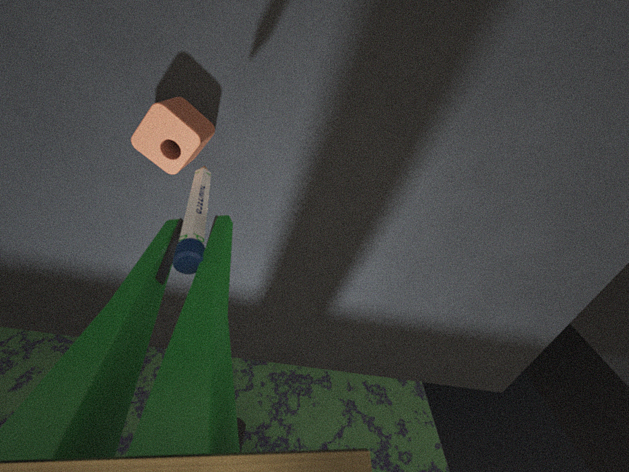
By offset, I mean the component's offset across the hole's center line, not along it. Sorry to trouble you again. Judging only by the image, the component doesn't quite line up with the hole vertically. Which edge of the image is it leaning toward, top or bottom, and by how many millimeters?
Bottom, 1.8 mm
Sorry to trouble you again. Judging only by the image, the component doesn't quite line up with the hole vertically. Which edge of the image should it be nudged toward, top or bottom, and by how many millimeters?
Top, 1.8 mm
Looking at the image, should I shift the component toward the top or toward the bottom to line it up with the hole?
Shift it toward the top of the image.
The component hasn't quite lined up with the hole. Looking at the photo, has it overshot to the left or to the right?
It has overshot to the right.
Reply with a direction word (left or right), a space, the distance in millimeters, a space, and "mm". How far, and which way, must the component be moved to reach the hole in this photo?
left 35.2 mm
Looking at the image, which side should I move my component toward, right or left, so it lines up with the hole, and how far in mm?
Left, 35.2 mm
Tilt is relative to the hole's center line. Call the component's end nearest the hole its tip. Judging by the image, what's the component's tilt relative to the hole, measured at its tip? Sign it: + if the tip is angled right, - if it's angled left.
-16°
